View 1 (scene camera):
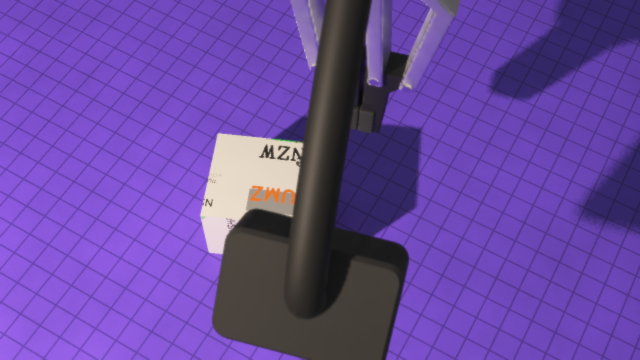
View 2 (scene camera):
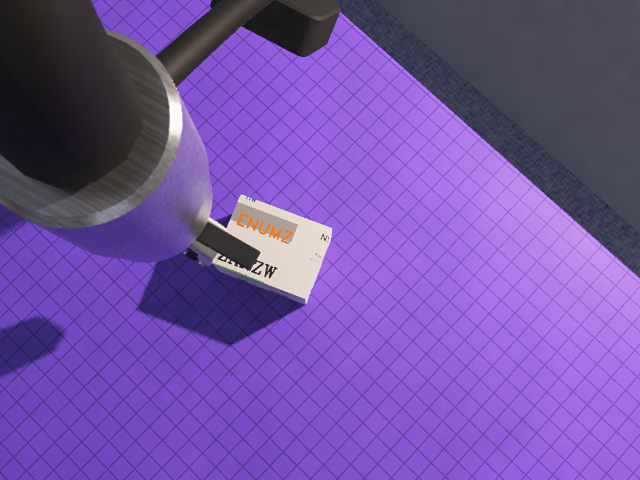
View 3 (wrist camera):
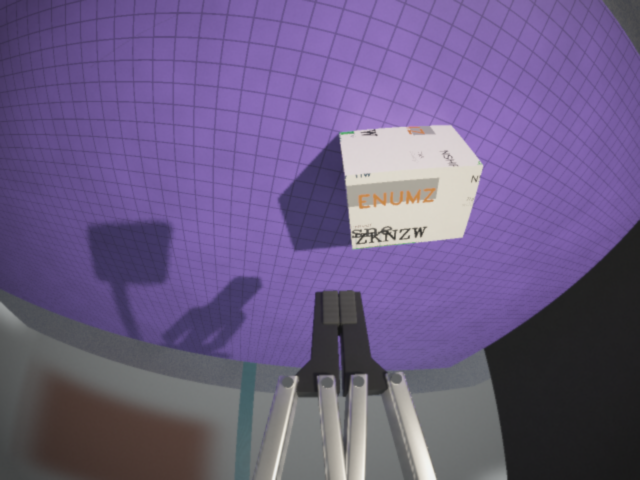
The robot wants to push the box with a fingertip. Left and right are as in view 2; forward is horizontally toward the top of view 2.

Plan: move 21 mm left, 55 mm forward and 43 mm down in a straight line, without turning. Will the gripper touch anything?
No
